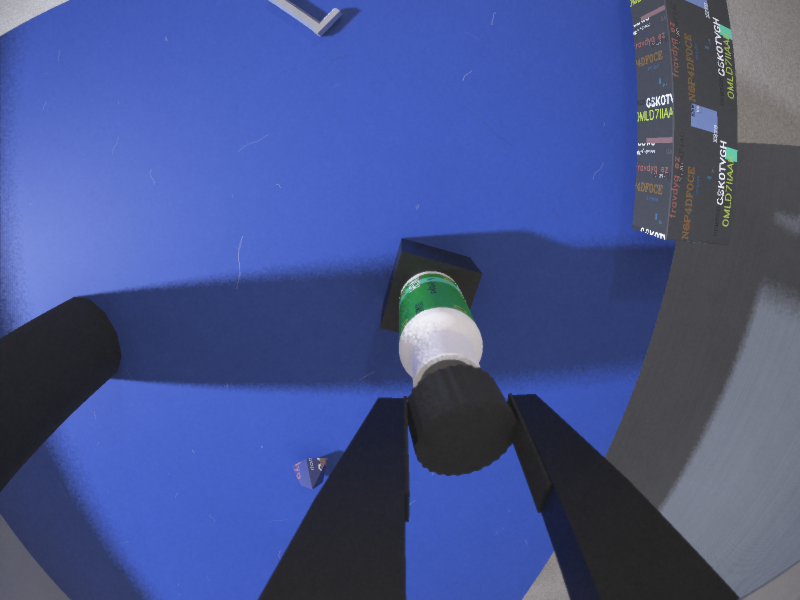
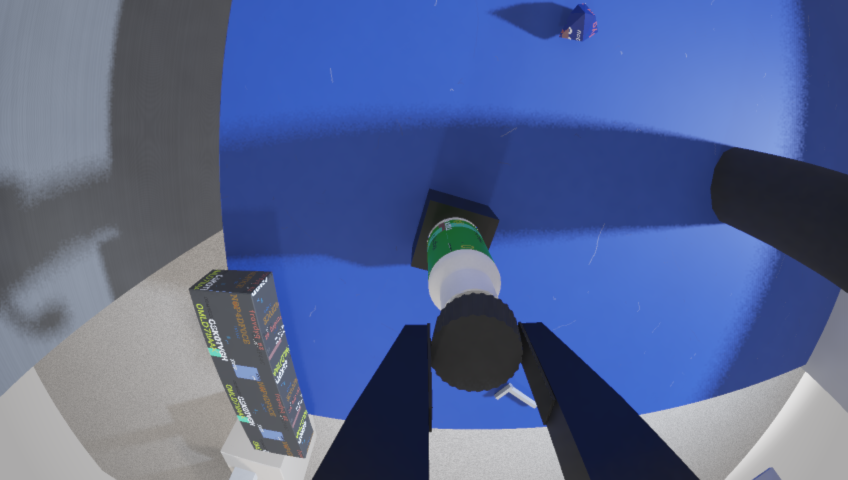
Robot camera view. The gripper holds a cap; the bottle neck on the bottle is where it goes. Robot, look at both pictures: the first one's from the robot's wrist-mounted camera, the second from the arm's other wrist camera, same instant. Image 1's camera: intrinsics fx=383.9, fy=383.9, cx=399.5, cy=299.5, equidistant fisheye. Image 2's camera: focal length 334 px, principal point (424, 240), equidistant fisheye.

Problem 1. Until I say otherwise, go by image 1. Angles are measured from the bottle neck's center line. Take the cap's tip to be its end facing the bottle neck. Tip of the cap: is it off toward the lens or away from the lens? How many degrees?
Toward the lens, 7°
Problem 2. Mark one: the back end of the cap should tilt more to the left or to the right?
left
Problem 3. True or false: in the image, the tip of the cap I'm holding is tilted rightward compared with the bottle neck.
False
